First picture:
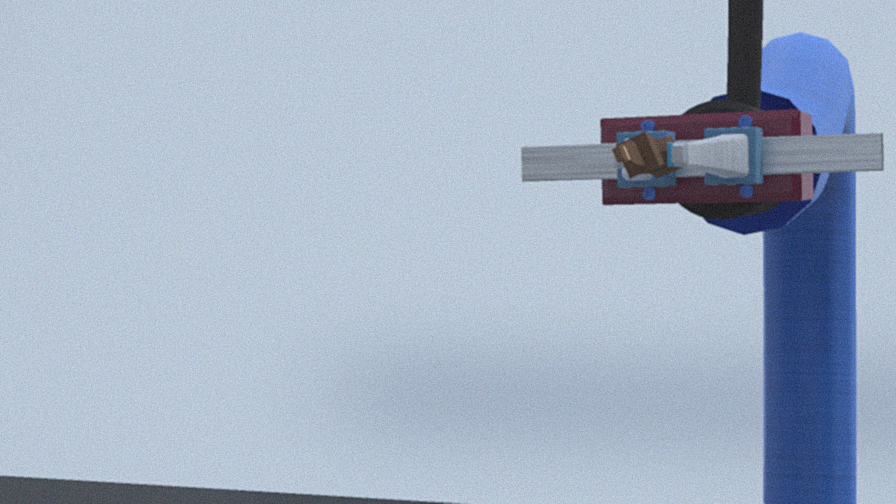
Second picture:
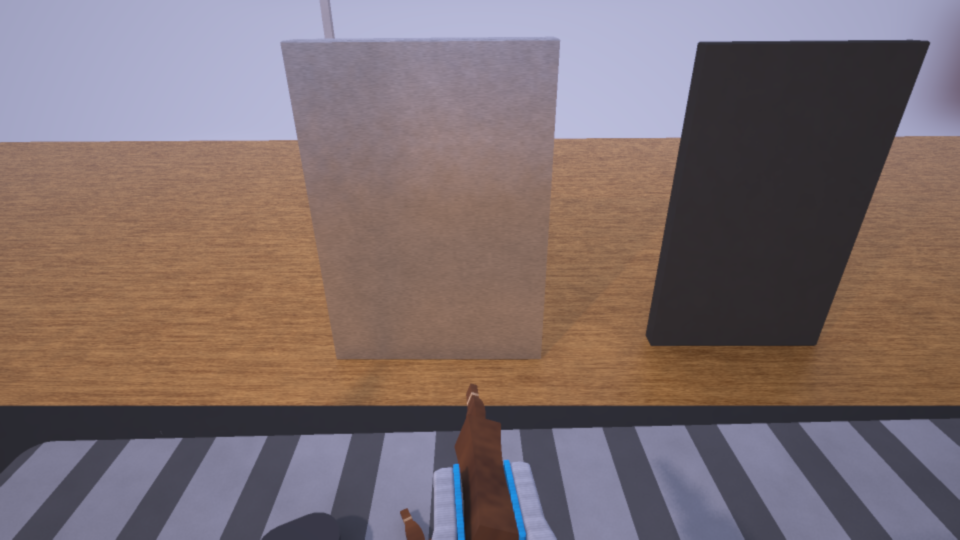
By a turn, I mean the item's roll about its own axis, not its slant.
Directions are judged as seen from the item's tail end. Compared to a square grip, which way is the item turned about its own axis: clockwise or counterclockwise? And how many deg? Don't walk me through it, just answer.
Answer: 22.0° clockwise
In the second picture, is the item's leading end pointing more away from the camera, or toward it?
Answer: away
